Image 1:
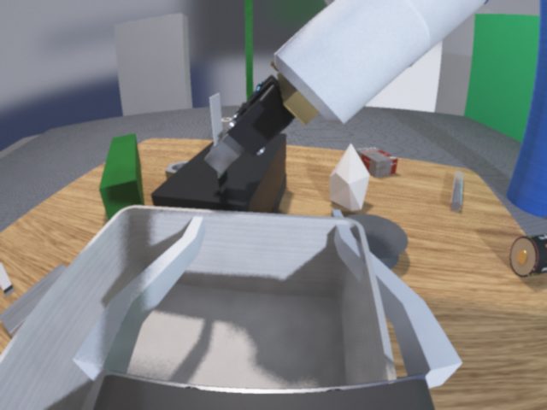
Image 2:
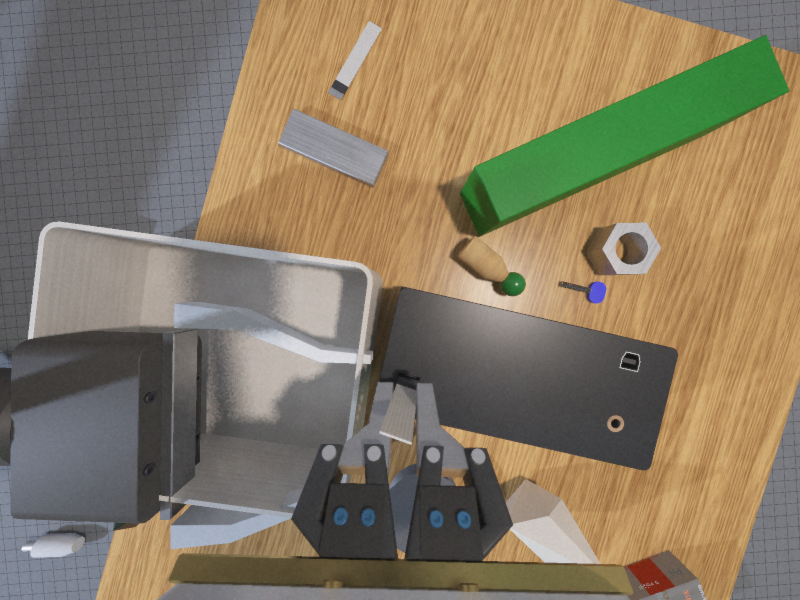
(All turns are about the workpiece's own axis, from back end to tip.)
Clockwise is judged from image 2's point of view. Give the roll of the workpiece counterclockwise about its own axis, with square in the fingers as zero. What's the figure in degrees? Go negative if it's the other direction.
-16

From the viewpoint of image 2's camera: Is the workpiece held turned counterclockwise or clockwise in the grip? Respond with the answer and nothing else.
clockwise

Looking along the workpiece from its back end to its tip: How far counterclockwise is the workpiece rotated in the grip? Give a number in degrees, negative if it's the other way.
-16

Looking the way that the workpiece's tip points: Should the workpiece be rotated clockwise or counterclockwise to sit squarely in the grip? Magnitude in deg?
16° counterclockwise
